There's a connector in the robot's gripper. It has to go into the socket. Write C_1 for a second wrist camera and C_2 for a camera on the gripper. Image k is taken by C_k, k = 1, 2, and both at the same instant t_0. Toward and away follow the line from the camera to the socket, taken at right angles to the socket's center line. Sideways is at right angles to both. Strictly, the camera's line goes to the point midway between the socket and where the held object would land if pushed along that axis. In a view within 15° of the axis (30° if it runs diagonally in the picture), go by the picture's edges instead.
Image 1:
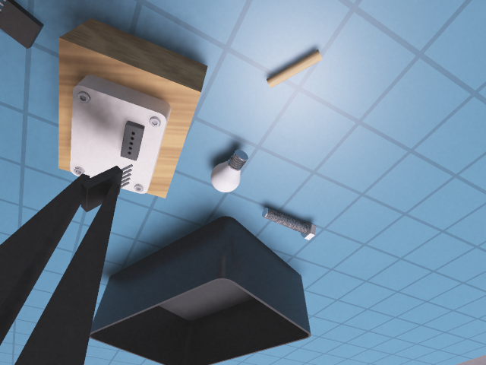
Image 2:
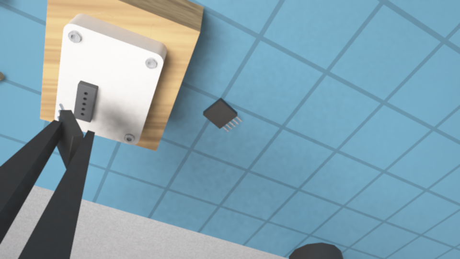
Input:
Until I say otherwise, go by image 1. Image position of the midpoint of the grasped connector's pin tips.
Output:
[130, 174]
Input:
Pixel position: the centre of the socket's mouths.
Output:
[131, 143]
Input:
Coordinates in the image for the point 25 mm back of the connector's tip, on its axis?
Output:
[85, 197]
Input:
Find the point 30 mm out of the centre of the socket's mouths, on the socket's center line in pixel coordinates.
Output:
[112, 178]
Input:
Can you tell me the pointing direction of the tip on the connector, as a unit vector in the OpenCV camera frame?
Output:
[0.55, -0.45, 0.70]
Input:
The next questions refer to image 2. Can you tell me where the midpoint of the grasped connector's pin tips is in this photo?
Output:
[58, 117]
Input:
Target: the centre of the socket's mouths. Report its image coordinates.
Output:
[84, 104]
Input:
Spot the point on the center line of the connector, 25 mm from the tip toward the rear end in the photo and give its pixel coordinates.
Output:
[74, 151]
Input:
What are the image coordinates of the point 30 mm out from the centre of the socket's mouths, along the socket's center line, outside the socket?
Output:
[61, 141]
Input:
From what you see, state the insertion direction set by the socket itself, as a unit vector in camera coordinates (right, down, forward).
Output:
[-0.02, -0.62, 0.78]
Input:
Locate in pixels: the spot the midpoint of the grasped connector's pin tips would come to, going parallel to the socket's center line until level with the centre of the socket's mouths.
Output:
[73, 94]
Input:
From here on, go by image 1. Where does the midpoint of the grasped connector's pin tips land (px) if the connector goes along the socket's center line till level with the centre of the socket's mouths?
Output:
[140, 152]
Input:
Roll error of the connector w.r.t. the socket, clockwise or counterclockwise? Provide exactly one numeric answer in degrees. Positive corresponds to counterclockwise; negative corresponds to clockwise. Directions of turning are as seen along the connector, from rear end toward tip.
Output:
-2
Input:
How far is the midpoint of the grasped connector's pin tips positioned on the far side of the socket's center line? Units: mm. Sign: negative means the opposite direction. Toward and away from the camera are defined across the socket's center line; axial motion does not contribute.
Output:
3.0
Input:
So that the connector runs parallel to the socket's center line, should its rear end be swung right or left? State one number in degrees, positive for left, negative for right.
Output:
-32
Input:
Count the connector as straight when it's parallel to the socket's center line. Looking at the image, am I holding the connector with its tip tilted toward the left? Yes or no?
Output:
No
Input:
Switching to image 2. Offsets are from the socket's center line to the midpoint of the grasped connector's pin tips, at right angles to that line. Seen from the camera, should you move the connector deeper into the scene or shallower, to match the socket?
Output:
Deeper
